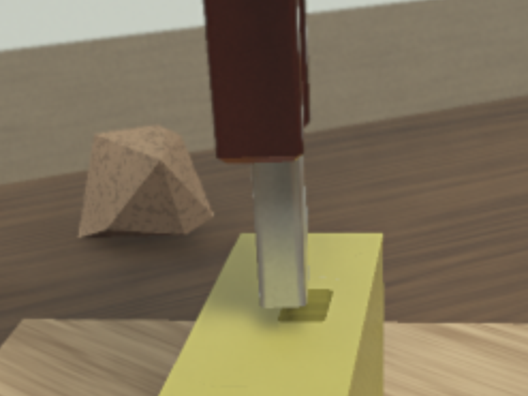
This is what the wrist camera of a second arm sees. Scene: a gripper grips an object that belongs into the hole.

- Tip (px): (285, 290)
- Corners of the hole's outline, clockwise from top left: (288, 288), (334, 289), (324, 322), (276, 322)
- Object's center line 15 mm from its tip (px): (279, 195)
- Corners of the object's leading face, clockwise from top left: (266, 275), (310, 273), (305, 306), (259, 308)
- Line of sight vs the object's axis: 74°
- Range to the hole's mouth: 29.5 cm
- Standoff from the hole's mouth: 4 mm
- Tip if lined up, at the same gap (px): (305, 279)
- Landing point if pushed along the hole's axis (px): (286, 316)
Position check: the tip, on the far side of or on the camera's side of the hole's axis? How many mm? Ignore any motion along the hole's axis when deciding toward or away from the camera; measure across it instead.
Camera's side, 6 mm
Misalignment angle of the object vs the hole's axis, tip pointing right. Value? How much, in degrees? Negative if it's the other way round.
2
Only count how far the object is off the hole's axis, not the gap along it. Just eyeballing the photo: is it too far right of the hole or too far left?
It's too far left.
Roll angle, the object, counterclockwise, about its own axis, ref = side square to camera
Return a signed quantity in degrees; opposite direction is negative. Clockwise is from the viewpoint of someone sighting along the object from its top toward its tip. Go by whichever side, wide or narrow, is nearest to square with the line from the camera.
-4
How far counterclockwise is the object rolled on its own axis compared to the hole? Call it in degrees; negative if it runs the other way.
3
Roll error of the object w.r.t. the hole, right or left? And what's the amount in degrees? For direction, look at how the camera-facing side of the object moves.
Right, 3°
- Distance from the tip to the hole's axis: 7 mm
